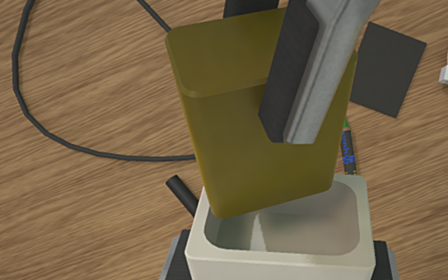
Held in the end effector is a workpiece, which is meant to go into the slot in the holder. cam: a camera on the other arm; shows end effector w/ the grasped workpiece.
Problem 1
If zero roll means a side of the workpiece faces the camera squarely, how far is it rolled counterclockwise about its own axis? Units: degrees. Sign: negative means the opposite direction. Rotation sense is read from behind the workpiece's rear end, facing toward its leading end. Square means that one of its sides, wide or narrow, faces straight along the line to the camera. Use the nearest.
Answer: 16
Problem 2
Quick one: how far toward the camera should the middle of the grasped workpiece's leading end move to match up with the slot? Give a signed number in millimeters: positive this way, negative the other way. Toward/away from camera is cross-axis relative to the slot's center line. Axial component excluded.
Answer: 7
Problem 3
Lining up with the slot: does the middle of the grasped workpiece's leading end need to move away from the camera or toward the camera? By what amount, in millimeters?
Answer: Toward, 7 mm
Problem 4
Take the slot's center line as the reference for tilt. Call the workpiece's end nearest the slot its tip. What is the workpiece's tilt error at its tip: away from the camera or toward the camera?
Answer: The tip is off by 10° away from the camera.
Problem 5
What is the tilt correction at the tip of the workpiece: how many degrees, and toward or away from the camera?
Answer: 10° toward the camera
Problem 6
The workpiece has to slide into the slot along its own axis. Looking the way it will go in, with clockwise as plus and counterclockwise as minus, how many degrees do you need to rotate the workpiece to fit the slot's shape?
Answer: +23°
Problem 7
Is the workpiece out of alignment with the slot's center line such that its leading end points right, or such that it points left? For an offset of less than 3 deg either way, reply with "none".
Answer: none
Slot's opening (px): (283, 211)
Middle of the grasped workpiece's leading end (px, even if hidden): (265, 176)
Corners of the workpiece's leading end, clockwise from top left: (199, 164), (307, 137), (333, 188), (216, 220)
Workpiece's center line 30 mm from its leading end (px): (260, 53)
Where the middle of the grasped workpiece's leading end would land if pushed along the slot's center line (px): (265, 191)
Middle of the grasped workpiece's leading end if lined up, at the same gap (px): (283, 197)
